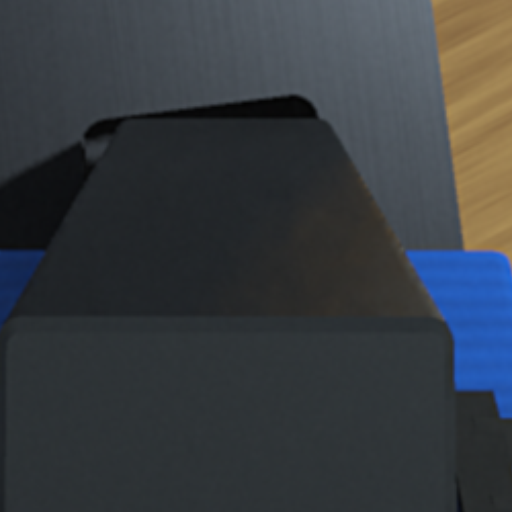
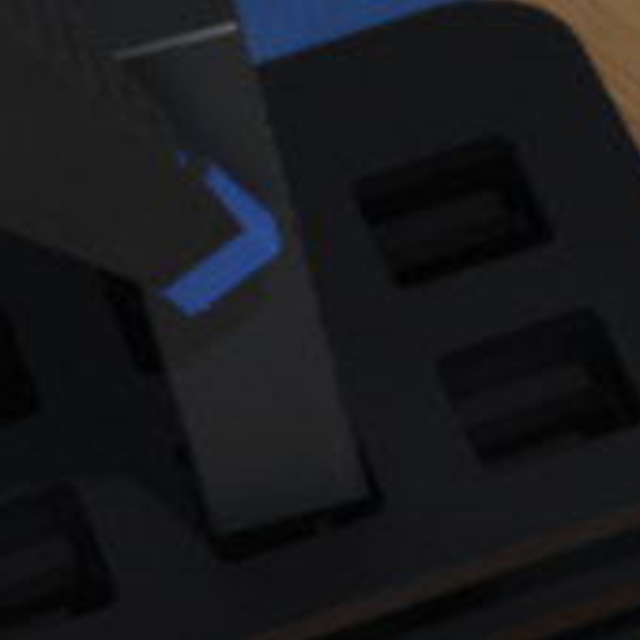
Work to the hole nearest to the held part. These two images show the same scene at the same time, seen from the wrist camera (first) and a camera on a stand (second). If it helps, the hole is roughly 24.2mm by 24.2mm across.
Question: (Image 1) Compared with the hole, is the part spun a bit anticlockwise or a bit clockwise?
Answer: clockwise
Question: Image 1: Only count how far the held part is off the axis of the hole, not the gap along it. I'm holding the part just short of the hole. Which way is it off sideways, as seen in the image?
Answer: Right.
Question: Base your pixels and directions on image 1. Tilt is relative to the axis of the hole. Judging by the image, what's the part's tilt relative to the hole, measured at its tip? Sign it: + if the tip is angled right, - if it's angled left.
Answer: 5°
